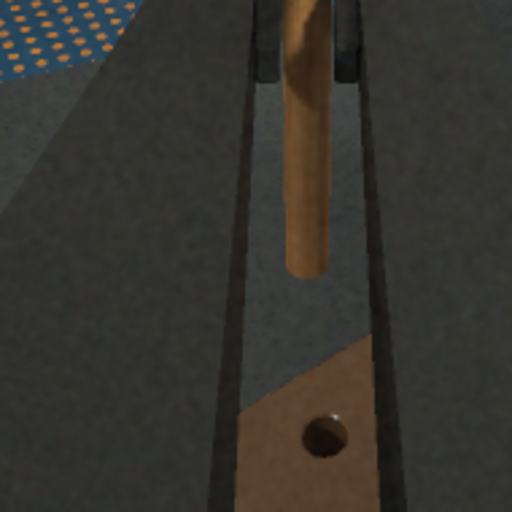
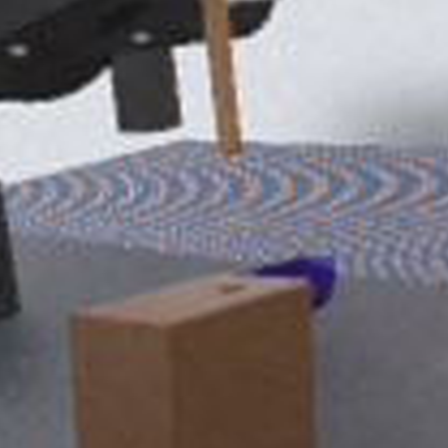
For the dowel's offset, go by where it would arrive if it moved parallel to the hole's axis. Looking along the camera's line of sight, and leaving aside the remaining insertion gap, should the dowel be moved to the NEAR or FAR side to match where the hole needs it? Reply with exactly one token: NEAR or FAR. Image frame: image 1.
NEAR
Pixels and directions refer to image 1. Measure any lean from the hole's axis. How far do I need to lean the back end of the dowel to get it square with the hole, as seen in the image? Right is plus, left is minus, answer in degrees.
-4°
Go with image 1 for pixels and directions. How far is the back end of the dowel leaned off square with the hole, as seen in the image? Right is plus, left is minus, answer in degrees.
4°
